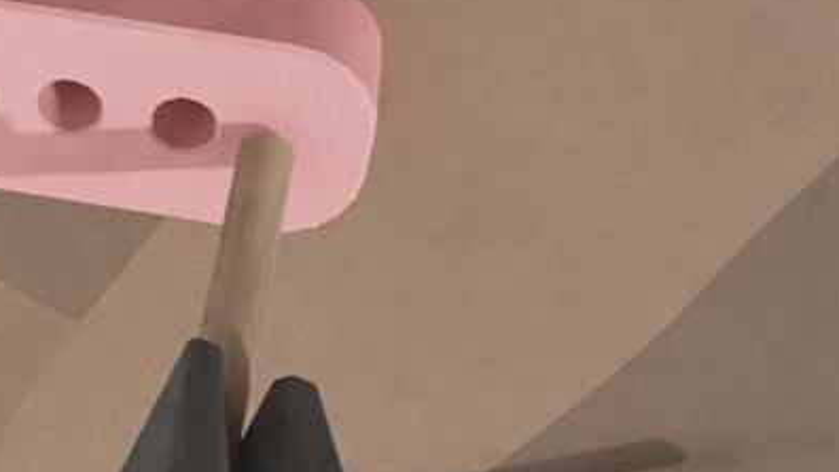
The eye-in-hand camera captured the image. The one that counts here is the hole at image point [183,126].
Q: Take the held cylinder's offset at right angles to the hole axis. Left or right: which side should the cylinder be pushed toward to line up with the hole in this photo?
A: left
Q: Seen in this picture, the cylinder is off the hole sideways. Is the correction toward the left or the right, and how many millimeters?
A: Toward the left, 7.0 mm
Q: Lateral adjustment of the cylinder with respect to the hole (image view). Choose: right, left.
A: Left
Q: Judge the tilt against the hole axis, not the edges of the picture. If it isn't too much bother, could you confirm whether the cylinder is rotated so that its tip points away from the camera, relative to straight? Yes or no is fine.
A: No
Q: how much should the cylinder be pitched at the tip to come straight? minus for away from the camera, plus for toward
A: -10°
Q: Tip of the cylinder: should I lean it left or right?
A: Left.
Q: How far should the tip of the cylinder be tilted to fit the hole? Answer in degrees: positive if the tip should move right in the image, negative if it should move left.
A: -2°
